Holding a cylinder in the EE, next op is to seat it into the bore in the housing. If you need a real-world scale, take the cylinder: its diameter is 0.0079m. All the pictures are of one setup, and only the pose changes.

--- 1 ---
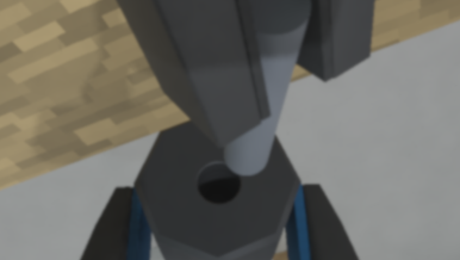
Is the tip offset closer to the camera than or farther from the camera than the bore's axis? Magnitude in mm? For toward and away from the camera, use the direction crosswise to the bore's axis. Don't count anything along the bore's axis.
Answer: farther, 0.5 mm

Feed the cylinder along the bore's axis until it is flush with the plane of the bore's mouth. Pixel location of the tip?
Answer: (243, 181)

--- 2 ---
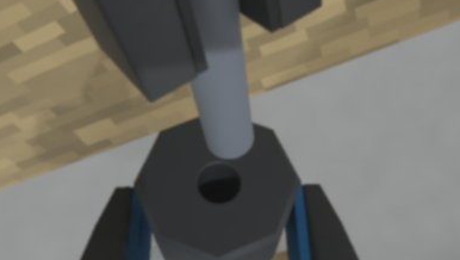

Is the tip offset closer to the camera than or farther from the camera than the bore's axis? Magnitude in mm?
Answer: farther, 0.2 mm

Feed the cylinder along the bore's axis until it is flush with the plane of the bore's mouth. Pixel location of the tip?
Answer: (228, 181)

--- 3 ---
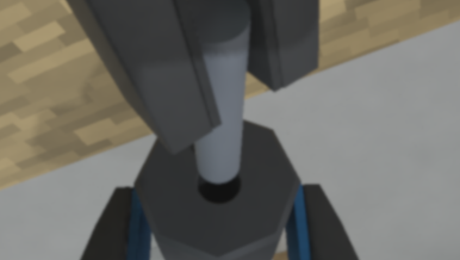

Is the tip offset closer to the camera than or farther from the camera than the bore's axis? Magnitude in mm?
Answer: 0.0 mm

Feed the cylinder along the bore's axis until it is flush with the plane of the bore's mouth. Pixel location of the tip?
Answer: (218, 182)

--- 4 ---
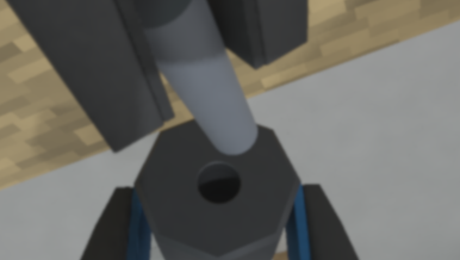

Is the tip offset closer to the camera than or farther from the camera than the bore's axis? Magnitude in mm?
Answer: farther, 1.2 mm

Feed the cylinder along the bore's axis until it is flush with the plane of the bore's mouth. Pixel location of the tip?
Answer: (232, 177)

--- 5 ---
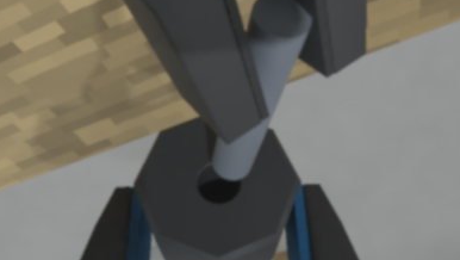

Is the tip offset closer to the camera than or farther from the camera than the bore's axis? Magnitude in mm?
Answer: farther, 3.1 mm

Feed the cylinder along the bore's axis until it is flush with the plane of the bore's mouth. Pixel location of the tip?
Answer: (231, 168)

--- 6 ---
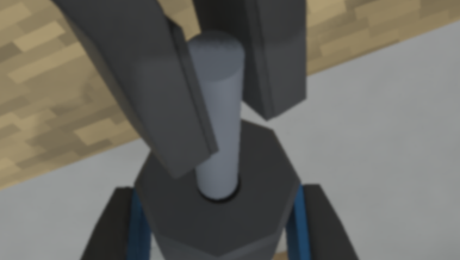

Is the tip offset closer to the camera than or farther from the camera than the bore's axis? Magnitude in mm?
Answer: closer, 0.3 mm

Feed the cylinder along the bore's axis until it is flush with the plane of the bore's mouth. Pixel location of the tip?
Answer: (217, 183)

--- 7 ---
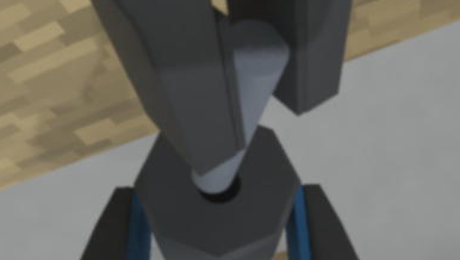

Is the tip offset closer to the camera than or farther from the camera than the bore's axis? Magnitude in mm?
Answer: closer, 0.6 mm

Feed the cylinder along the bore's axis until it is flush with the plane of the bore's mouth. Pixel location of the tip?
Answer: (212, 185)

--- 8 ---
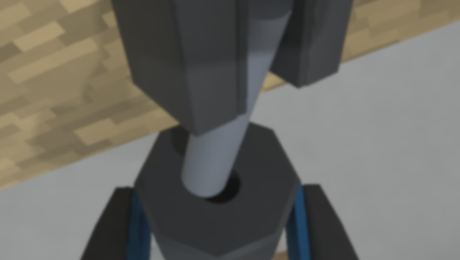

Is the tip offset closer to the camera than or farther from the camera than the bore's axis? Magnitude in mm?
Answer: closer, 3.8 mm

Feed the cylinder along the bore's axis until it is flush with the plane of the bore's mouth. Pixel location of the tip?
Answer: (206, 200)
